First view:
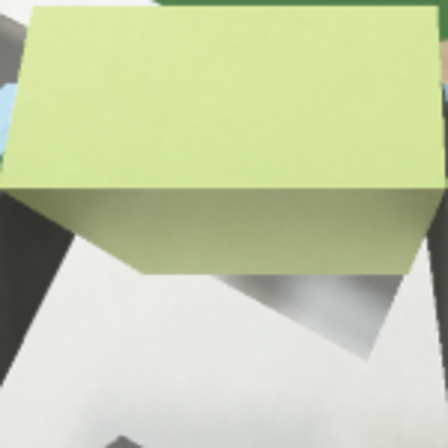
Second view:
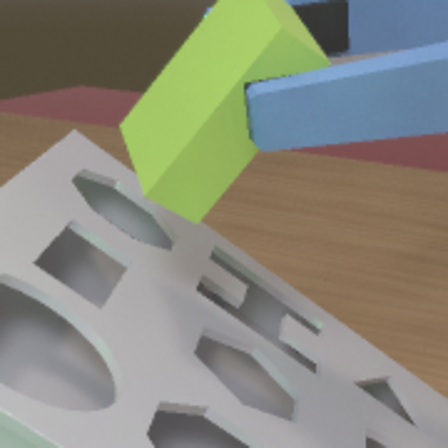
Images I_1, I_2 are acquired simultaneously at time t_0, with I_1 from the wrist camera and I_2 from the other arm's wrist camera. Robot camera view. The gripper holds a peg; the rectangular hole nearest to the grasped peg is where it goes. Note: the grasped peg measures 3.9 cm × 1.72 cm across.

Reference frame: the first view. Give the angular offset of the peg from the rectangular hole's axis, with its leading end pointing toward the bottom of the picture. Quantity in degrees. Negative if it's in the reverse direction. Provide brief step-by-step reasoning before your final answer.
Leading end at (277, 213)
50 mm back along its center line: (238, 115)
If it were straight, that would be at (257, 107)
The difference has a component of 7.8 px toward the bottom of the picture
At about 9.76 px/mm, that's 7.8 / 9.76 = 0.8 mm
Its back end leans asin(0.8 / 50) = 1° that way, so its leading end points toward the top of the picture
=> -1
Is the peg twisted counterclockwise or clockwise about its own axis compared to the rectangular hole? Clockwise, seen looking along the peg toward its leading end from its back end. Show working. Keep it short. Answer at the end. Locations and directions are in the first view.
Across its leading end, its midline runs from (148, 213) to (407, 213)
Matched to the rectangular hole, that would run from (167, 156) to (395, 273)
So it's rolled about 26° counterclockwise
=> Counterclockwise
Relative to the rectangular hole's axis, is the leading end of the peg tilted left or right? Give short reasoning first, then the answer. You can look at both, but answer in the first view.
Leading end at (277, 213)
50 mm back along its center line: (238, 115)
If it were straight, that would be at (257, 107)
The difference has a component of 18.3 px left
At about 10.08 px/mm, that's 18.3 / 10.08 = 1.8 mm
Its back end leans asin(1.8 / 50) = 2° that way, so its leading end points right
=> Right
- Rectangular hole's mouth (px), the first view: (287, 246)
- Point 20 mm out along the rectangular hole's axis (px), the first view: (284, 225)
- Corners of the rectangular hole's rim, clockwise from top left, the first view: (216, 144), (417, 247), (367, 361), (156, 246)
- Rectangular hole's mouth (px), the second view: (86, 261)
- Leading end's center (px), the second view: (157, 173)
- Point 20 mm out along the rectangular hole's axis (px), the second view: (126, 208)
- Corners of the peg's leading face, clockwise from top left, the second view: (119, 125), (168, 153), (197, 224), (144, 196)
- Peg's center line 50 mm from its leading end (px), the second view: (268, 36)
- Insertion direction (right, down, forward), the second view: [-0.64, 0.74, 0.22]
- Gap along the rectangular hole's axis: 33.7 mm
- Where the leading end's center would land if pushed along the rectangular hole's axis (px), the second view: (89, 263)
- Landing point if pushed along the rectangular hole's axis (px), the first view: (285, 251)
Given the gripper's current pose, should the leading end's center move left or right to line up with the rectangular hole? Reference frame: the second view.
Left
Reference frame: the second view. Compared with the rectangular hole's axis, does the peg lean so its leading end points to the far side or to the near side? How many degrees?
Far side, 1°
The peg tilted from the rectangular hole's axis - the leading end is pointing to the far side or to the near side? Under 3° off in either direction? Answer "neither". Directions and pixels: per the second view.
neither
